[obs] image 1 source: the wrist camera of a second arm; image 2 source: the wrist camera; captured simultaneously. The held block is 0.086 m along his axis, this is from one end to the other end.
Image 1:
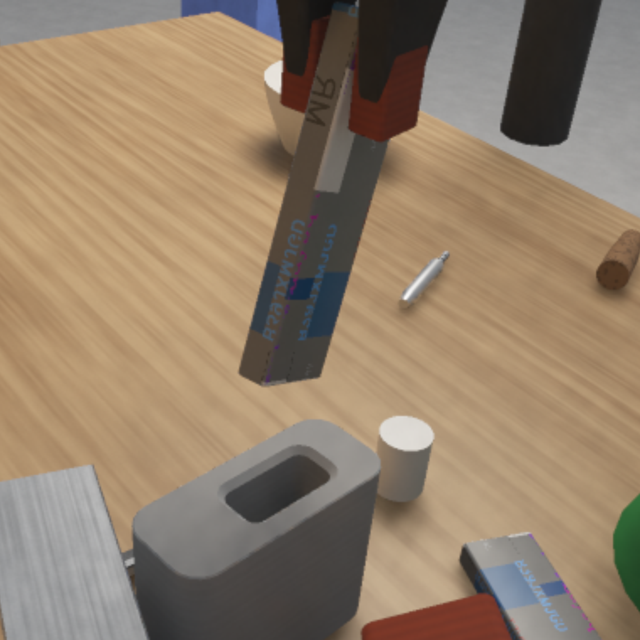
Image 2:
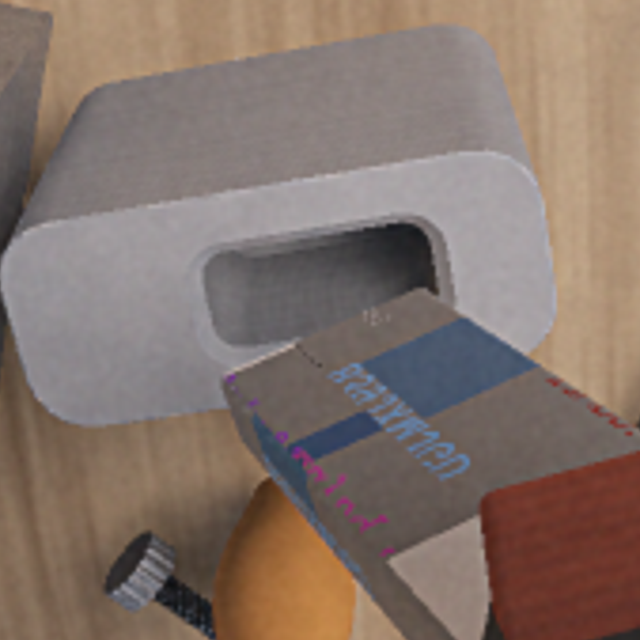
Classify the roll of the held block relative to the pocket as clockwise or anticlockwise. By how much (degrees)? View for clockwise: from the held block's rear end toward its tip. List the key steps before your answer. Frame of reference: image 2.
Across its tip, its midline runs from (233, 410) to (432, 322)
Matched to the pocket, that would run from (230, 399) to (435, 332)
So it's rolled about 6° anticlockwise
Answer: anticlockwise, 6°

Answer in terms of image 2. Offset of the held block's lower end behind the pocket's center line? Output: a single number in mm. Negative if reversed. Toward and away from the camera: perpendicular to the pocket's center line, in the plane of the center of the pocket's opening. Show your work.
Image 2: tip at (334, 365), pocket at (320, 292)
Image 1: tip at (279, 376), pocket at (278, 482)
Let g be the gap along the axis, d the offset away from image 2's camera, and s the offset to the right in image 2
s ≈ 1.8 mm
In image 2 it looks 7.8 mm out along the axis: 0.43 g + 0.9 d - 0.01 s = 7.8
In image 1 it looks 26.4 mm out along the axis: 0.74 g - 0.56 d + 0.38 s = 26.4
Solving: g = 30.4 mm, d = -5.8 mm
Answer: -5.8

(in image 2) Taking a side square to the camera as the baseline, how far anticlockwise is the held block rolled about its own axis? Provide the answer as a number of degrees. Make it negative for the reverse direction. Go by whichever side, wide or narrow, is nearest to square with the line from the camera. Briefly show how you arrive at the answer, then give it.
Across its tip, its midline runs from (233, 410) to (432, 322)
Square to the camera, that would run from (260, 447) to (409, 283)
So it's rolled about 27° clockwise
Answer: -27

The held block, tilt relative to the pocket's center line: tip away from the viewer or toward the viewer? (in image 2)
away

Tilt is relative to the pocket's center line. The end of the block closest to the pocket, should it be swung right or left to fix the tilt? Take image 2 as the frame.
It should be swung right.

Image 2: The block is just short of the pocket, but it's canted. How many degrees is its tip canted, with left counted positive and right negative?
+19°

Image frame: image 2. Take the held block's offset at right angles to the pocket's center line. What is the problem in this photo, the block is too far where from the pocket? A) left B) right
B
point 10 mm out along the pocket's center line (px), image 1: (280, 453)
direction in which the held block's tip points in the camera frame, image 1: [-0.25, 0.91, 0.33]
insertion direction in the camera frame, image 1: [-0.05, 0.78, 0.62]
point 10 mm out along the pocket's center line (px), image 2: (319, 327)
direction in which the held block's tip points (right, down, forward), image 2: [-0.34, -0.17, 0.93]
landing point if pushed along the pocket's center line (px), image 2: (335, 251)
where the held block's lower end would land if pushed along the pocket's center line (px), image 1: (273, 467)
